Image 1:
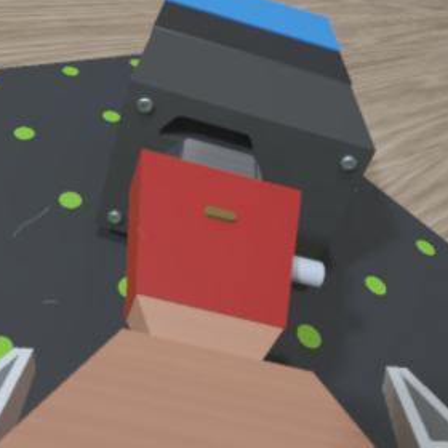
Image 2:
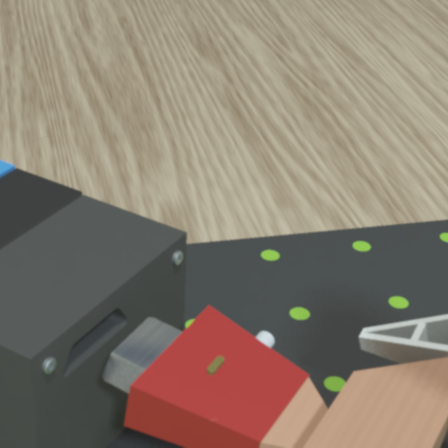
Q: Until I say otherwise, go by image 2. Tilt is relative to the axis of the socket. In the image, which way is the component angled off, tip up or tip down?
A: Tip up
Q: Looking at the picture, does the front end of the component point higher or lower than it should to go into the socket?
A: higher
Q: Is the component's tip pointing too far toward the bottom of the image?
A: No
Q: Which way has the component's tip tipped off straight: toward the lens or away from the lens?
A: Toward the lens, by 7°.
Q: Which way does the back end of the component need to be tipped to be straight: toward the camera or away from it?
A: The back end needs to be tipped toward the camera.
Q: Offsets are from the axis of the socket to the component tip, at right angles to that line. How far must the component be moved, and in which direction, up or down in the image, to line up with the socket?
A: 2 mm down
